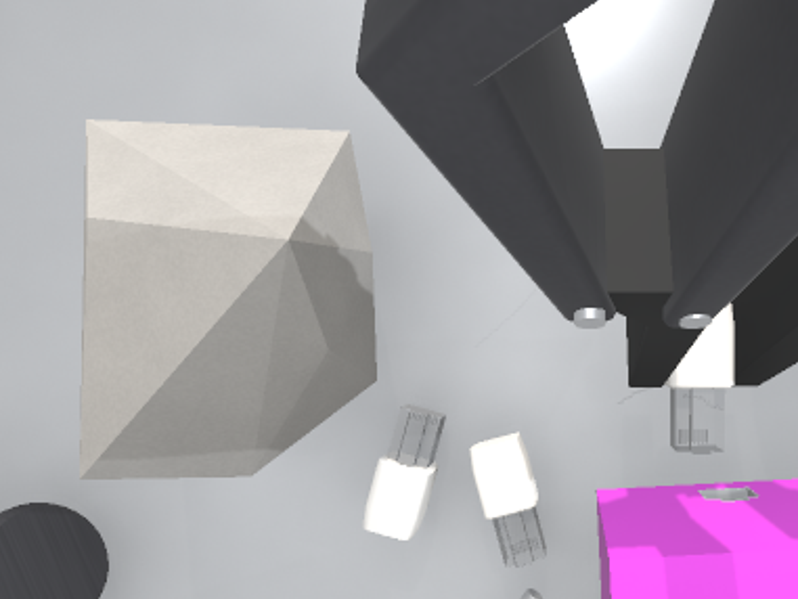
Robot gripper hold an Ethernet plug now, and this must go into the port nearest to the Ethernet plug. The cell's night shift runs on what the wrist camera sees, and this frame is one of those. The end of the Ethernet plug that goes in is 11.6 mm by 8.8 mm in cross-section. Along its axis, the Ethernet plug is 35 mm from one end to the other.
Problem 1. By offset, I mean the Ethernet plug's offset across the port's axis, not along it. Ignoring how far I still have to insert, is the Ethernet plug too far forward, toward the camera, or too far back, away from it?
It's too far forward.
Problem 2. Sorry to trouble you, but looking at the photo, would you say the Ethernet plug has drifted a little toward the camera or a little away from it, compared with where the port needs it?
toward
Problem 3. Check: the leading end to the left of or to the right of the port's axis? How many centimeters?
0.69 cm left
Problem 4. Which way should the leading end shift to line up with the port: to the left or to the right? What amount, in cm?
0.69 cm right
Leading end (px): [696, 448]
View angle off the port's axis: 74°
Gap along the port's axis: 1.22 cm
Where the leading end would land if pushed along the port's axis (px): [698, 498]
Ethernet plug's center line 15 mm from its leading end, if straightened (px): [693, 386]
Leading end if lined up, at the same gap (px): [725, 444]
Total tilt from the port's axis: 3°
